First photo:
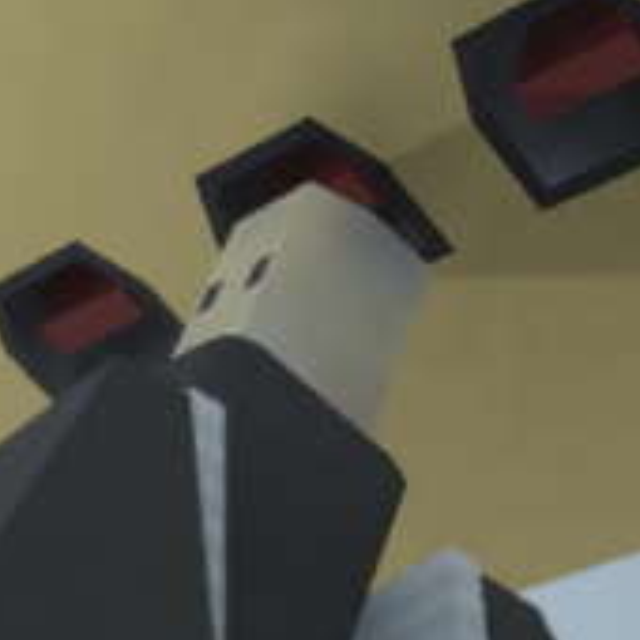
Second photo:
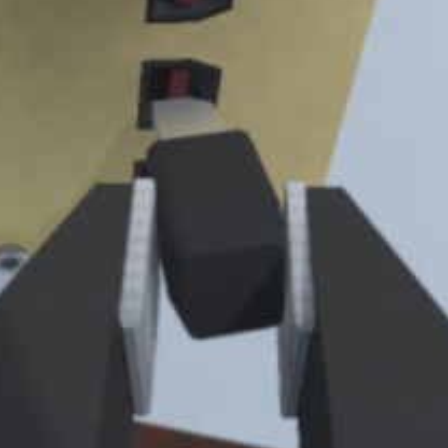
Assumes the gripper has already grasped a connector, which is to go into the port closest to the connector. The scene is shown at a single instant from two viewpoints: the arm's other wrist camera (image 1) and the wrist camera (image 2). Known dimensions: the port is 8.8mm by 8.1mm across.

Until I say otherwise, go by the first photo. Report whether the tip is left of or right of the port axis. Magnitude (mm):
1.2 mm right

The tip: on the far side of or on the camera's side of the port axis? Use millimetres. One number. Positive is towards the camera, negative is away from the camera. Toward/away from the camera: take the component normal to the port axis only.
1.7

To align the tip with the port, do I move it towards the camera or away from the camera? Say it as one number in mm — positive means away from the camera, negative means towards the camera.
1.7
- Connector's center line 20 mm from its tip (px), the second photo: (214, 223)

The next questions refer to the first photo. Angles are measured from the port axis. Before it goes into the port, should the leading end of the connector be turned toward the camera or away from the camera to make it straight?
away

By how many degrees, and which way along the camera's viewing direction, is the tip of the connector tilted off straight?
11° toward the camera
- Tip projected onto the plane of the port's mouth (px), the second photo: (178, 107)

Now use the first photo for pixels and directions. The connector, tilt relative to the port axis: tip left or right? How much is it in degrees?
3° right

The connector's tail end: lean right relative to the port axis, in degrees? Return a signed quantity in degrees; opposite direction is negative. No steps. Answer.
-3
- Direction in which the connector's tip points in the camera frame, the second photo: [-0.20, -0.46, 0.87]
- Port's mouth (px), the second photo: (179, 94)
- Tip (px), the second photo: (184, 126)
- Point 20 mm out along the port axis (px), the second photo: (216, 209)
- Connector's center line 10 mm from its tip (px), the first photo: (259, 403)

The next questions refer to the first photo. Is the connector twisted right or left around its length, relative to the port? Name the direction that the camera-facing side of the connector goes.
Left

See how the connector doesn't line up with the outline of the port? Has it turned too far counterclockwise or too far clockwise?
counterclockwise
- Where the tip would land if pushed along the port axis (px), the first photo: (342, 203)
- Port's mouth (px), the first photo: (310, 220)
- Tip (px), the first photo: (327, 247)
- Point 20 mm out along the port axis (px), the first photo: (209, 499)
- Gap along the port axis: 3.6 mm
